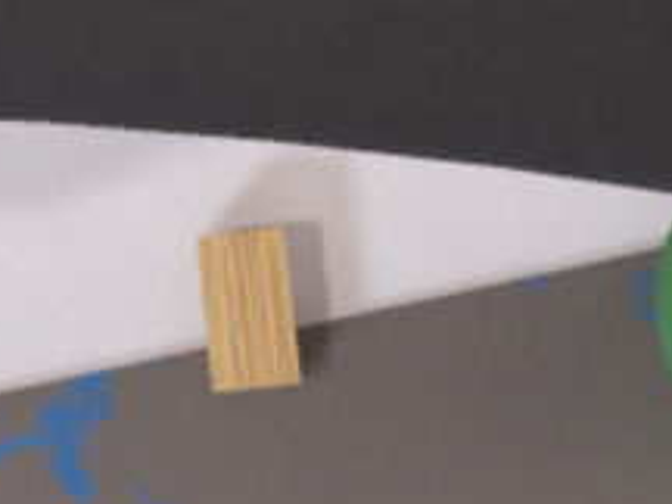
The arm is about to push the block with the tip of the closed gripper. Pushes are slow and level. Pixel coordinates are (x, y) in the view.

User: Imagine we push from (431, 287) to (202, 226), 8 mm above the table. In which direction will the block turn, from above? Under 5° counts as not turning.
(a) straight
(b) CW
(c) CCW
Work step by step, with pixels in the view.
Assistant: In the view, it goes mostly left.
The center of mass is at (247, 311).
The push's line passes above the center of mass.
Pushing left, above the center of mass, turns it counterclockwise.
Answer: c
